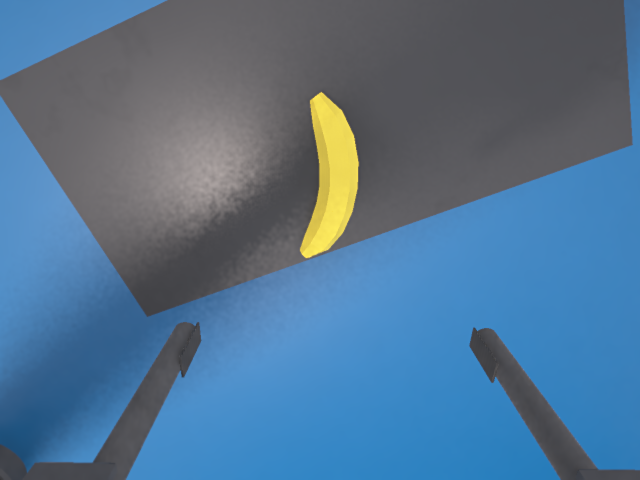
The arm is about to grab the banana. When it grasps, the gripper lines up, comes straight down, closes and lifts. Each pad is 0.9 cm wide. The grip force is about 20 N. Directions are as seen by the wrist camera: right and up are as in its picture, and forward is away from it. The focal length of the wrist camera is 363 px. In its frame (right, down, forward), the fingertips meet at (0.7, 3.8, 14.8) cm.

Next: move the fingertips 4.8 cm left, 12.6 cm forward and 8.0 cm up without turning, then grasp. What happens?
A finger hits the banana on the way in.

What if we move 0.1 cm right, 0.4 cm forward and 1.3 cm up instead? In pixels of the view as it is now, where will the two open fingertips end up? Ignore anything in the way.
(206, 298) and (469, 303)

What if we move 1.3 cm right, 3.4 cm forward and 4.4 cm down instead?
(249, 401) and (468, 405)
